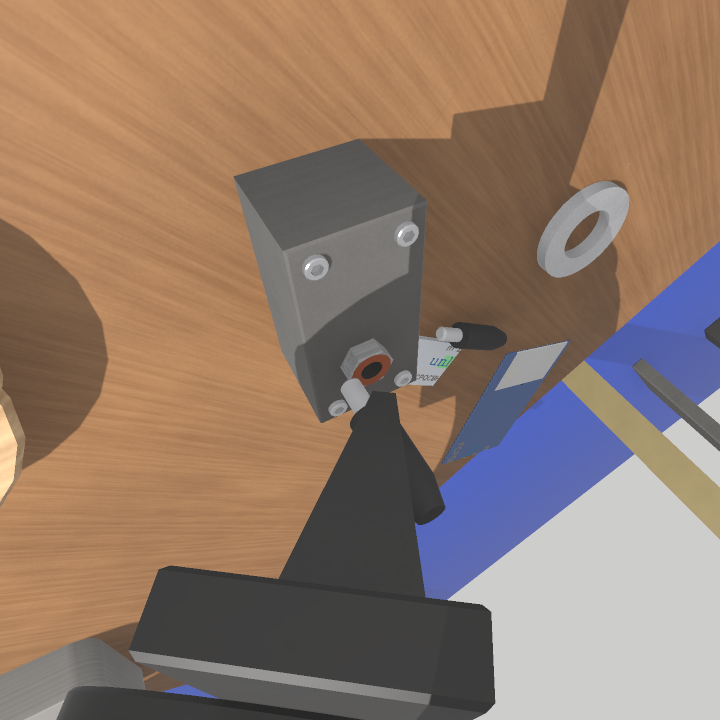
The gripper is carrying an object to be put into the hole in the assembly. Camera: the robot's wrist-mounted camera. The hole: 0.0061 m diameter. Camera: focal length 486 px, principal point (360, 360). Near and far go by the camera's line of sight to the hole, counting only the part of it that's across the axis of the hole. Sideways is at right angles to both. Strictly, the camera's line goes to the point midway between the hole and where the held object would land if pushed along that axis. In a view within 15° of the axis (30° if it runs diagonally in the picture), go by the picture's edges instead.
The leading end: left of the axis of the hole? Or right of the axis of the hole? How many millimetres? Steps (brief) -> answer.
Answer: Leading end at (349, 384), hole at (371, 370)
Gap along the axis ≈ 0.1 mm
Pushed straight in, it lands at (348, 383)
Its miss has a component of 26.4 px left
Scale that way ≈ 3.95 px/mm
Offset = 26.4 / 3.95 = 6.7 mm
Answer: 6.7 mm left
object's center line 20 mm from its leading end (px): (387, 445)
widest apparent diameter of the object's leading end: 15 px
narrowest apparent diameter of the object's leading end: 8 px
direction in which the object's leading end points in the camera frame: [-0.45, -0.67, 0.58]
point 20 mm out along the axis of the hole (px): (412, 430)
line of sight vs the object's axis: 56 degrees
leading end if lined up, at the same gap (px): (372, 370)
